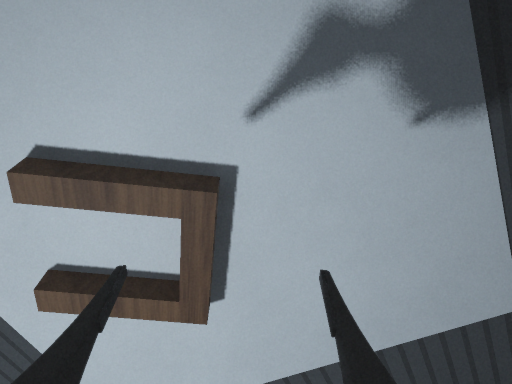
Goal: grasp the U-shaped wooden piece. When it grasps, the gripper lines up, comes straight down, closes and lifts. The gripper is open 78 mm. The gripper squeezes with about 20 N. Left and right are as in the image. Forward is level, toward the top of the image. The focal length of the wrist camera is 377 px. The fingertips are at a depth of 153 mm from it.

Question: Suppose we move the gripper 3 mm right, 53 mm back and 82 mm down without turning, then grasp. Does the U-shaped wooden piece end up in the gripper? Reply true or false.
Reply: true
